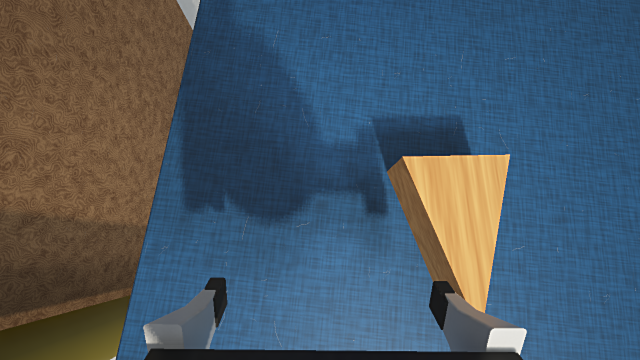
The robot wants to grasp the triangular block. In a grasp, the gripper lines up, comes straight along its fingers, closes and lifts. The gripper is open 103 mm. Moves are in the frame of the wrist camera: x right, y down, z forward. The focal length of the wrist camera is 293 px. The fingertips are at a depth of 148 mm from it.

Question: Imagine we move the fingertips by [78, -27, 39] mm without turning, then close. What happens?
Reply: It's held firmly, and lifts cleanly.

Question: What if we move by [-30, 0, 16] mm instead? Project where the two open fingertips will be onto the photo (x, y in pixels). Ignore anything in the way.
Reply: [181, 280] and [366, 283]

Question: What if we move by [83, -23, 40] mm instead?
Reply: [377, 230] and [535, 233]
